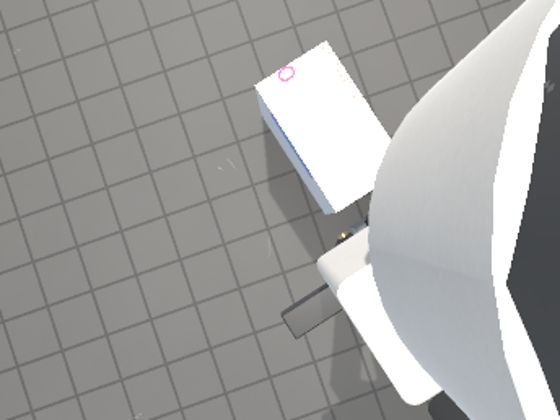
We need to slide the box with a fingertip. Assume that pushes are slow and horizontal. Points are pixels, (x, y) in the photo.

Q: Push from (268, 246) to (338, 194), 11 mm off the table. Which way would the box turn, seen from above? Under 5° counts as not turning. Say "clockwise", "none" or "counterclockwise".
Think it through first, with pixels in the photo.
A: In the photo, it goes mostly right.
The center of mass is at (325, 138). Projected to the push's height, it's at (322, 143).
The push's line passes below the center of mass.
Pushing right, below the center of mass, turns it counterclockwise.
Answer: counterclockwise
